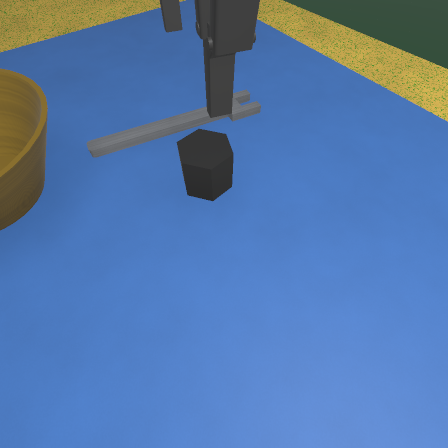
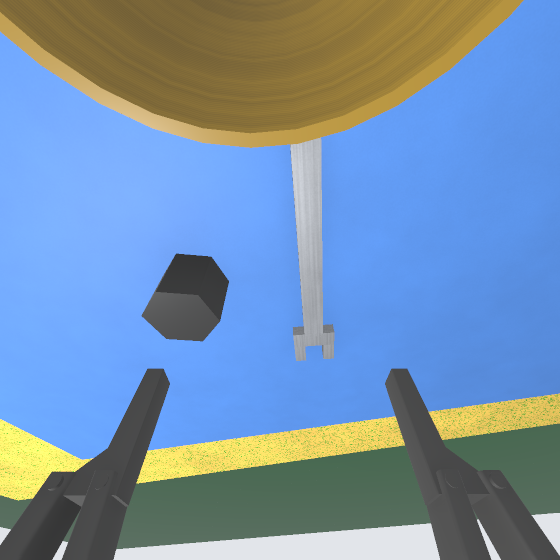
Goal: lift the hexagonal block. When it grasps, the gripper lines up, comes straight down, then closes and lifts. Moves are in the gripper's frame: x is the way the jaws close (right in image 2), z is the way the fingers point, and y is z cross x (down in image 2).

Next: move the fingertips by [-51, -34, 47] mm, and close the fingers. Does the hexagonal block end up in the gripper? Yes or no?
No
